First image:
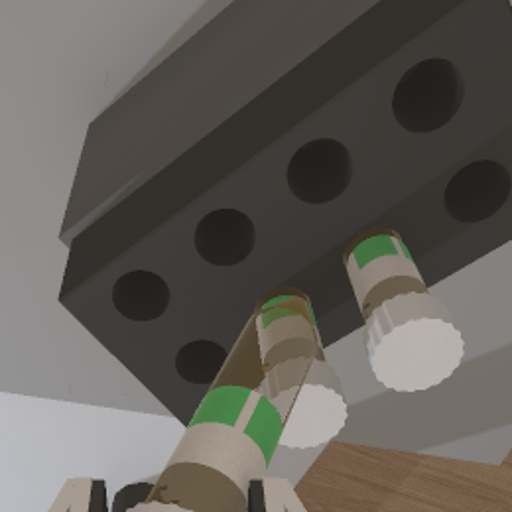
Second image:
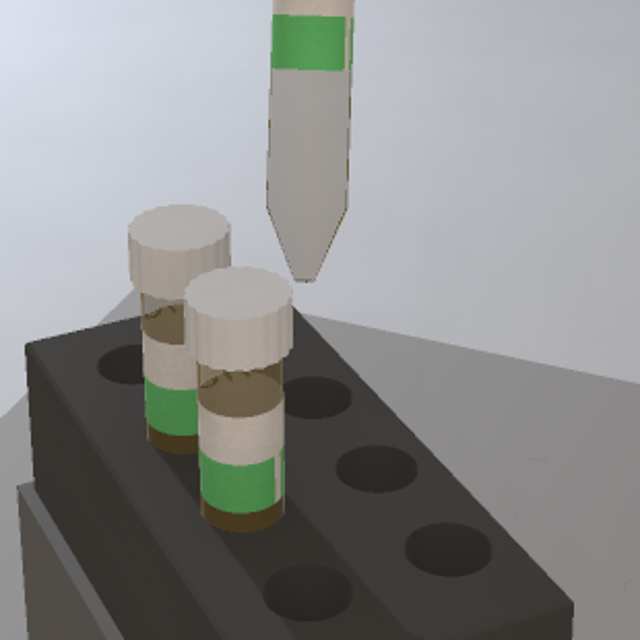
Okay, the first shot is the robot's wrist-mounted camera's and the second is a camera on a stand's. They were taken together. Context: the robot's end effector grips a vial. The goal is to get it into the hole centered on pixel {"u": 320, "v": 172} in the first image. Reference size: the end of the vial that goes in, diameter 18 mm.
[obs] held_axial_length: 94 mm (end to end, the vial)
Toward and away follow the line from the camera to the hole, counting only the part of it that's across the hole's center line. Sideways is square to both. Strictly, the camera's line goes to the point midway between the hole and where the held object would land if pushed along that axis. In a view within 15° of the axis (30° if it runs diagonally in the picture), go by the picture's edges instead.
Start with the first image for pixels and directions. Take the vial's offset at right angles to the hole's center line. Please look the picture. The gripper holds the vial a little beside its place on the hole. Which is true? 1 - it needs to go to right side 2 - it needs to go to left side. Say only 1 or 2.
1
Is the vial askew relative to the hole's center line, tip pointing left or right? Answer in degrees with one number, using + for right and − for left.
+21.1
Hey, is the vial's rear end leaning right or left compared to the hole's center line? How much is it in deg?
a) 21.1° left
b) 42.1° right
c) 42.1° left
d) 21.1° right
a
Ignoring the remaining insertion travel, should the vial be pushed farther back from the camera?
No.
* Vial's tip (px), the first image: (298, 304)
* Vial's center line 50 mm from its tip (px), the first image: (235, 430)
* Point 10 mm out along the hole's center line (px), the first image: (325, 186)
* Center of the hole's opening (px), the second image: (376, 468)
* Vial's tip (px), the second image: (304, 281)
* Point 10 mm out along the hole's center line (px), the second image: (377, 429)
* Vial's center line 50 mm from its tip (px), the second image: (311, 54)
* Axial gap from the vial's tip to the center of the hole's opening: 40.1 mm
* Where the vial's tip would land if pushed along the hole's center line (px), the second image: (305, 436)
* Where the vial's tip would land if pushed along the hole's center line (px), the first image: (281, 232)
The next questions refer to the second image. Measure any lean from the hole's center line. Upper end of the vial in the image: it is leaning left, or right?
right
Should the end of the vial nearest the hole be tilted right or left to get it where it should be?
right
